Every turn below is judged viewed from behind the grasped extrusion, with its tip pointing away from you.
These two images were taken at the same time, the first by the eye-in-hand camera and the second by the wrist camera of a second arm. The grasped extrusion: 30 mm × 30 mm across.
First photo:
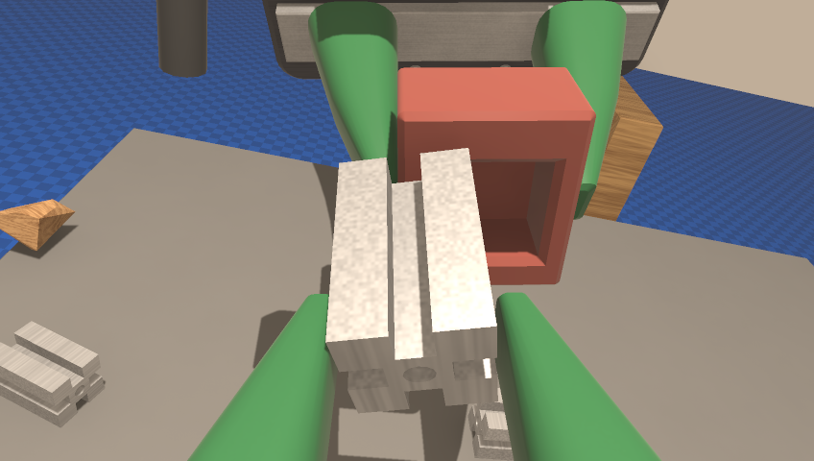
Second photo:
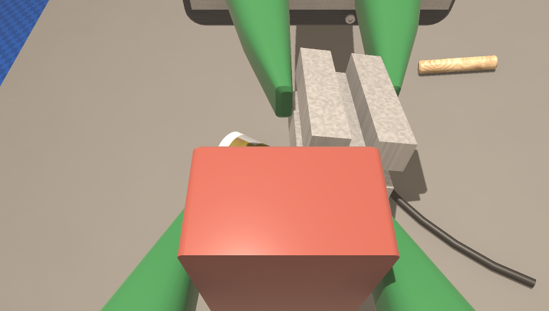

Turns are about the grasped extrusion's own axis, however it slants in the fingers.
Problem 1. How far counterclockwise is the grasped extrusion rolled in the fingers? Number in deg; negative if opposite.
7.4
